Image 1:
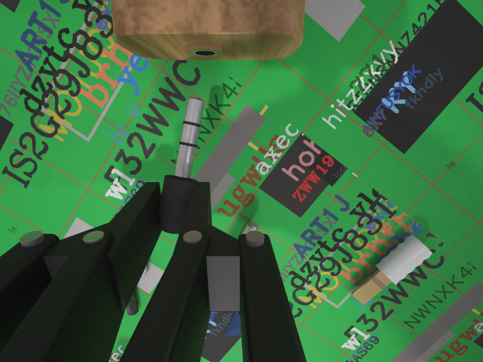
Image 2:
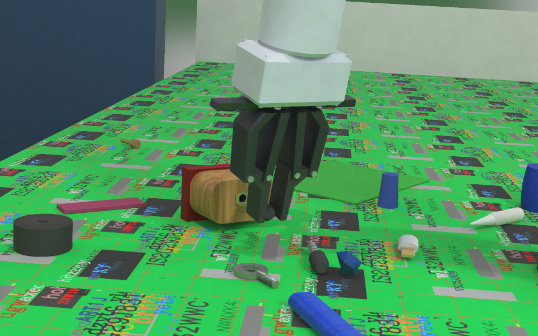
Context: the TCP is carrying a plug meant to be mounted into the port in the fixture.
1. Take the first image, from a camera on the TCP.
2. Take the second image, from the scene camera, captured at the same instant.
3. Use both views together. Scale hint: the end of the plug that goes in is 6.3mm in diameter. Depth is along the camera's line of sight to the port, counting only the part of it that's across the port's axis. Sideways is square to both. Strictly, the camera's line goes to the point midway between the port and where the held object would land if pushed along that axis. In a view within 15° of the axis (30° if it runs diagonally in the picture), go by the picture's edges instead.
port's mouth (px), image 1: (205, 53)
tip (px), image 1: (196, 98)
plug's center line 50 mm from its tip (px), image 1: (172, 229)
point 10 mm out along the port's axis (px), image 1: (206, 84)
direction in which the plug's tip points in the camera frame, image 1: [0.20, -0.97, -0.11]
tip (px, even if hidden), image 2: (247, 205)
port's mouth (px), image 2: (242, 198)
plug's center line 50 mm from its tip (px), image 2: (269, 213)
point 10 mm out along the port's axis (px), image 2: (248, 201)
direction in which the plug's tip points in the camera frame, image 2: [-0.35, -0.08, 0.93]
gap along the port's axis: 14.7 mm
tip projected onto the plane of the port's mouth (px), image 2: (238, 200)
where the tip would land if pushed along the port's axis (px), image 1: (194, 54)
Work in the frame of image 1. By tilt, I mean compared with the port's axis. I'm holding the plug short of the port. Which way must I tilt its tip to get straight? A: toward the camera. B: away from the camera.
A
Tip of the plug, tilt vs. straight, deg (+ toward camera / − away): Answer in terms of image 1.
-6°
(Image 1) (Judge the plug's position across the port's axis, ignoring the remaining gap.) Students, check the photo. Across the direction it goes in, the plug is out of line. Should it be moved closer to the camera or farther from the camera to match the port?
Closer
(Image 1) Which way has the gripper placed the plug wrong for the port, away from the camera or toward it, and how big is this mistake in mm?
Away from the camera, 2.2 mm.
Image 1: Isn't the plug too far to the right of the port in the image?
No
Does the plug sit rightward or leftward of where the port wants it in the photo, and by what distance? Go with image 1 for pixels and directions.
Leftward, 3.6 mm
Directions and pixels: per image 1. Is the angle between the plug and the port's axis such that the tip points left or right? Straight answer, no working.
right
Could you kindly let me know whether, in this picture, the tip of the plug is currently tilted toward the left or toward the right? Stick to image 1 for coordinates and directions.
The tip is tilted toward the right.
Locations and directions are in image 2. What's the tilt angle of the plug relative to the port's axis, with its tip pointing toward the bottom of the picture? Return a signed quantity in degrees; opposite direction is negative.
2
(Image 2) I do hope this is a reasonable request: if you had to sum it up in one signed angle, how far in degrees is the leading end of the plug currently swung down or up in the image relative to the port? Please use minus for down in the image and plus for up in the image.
-2°
